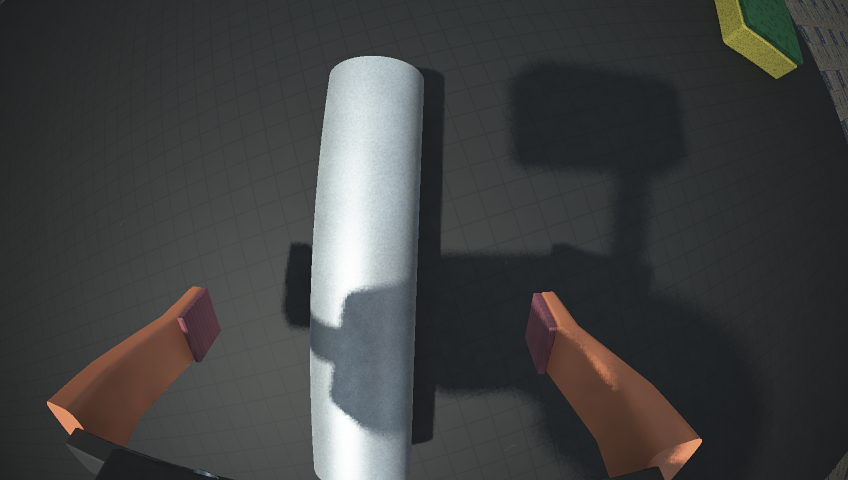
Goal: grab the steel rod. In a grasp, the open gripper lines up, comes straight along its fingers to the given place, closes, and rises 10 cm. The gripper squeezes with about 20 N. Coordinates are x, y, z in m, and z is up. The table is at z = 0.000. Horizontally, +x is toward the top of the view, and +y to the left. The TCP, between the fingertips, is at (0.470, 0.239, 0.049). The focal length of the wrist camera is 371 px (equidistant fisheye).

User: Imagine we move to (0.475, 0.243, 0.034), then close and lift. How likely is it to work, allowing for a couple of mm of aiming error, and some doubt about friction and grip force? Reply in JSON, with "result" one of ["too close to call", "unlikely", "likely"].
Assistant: {"result": "unlikely"}
